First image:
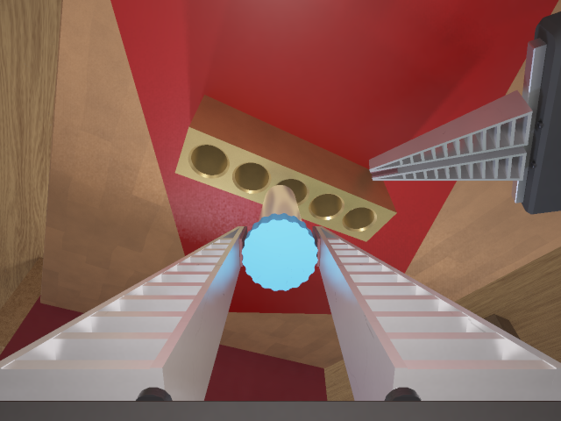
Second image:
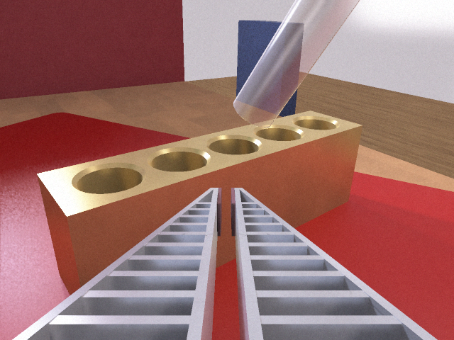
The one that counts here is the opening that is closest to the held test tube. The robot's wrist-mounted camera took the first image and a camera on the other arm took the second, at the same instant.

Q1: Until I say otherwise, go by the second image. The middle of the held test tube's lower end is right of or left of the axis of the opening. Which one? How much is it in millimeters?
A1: right, 10 mm
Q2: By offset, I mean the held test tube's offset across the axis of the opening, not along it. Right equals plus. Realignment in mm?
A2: -10 mm
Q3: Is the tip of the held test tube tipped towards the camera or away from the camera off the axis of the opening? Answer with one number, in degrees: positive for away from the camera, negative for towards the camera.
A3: 12
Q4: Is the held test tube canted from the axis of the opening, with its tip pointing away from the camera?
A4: yes
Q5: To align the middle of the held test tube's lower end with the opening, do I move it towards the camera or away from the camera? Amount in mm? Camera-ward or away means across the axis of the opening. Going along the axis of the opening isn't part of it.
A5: towards, 7 mm
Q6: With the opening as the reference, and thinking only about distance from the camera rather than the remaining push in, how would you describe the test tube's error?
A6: Further from the camera than the target
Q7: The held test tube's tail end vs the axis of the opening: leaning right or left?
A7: right
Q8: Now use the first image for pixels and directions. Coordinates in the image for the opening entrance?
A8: (290, 193)
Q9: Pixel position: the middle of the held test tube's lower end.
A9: (280, 200)
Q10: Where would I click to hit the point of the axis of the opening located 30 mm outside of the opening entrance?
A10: (291, 216)
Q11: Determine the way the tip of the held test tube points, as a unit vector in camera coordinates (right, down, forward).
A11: [0.00, -0.22, 0.97]
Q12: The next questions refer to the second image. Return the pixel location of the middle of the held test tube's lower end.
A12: (251, 114)
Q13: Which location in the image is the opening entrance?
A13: (234, 144)
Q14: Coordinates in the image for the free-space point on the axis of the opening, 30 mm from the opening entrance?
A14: (235, 95)
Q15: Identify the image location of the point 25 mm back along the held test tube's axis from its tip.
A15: (274, 80)
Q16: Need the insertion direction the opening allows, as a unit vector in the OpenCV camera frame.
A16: [-0.02, 0.91, 0.42]
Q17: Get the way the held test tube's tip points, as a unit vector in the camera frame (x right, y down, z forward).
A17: [-0.47, 0.69, 0.55]
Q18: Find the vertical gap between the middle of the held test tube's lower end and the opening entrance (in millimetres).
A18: 17 mm
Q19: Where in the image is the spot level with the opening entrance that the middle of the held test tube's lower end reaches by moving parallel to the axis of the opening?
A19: (250, 140)
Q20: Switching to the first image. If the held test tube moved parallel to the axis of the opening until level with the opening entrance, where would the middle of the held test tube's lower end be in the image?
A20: (280, 187)
